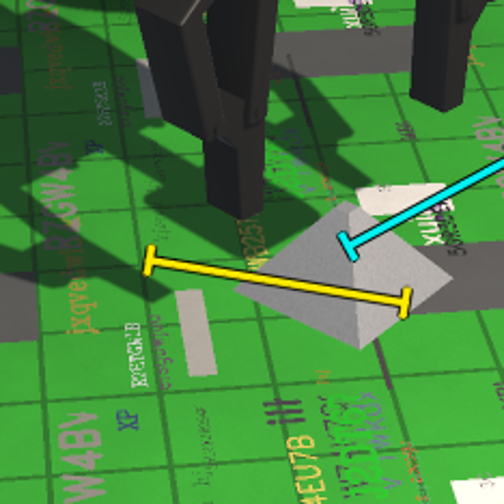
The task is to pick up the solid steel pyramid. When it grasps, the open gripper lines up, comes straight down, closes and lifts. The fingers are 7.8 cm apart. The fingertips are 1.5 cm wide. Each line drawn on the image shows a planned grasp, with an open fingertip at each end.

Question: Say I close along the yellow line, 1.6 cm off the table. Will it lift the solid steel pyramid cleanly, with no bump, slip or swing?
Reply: No.
